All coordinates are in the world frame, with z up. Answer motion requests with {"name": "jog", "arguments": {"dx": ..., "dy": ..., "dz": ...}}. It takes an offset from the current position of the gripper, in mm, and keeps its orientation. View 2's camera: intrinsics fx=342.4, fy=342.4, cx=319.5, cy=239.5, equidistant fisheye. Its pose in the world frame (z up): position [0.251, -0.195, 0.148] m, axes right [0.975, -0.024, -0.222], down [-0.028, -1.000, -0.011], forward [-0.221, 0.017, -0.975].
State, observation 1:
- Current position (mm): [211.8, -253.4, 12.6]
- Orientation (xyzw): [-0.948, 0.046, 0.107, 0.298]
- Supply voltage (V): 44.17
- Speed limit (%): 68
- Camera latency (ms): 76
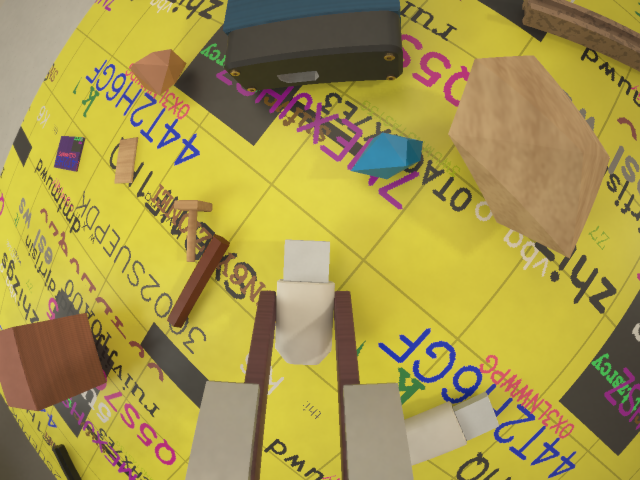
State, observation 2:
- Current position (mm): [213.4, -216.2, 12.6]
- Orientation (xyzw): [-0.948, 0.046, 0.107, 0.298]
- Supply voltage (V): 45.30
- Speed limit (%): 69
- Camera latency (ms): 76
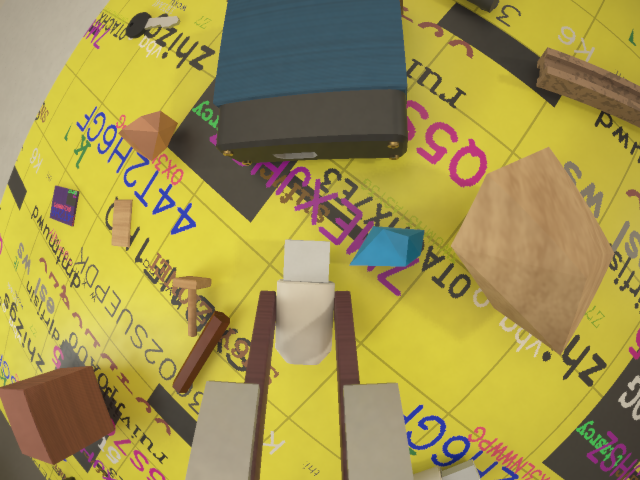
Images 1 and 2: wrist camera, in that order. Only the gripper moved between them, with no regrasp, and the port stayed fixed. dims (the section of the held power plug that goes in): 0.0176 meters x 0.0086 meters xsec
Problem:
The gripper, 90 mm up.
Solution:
{"name": "jog", "arguments": {"dx": 0.0, "dy": 0.0, "dz": 90.0}}
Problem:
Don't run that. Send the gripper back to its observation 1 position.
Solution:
{"name": "jog", "arguments": {"dx": -1.6, "dy": -37.2, "dz": 0.0}}
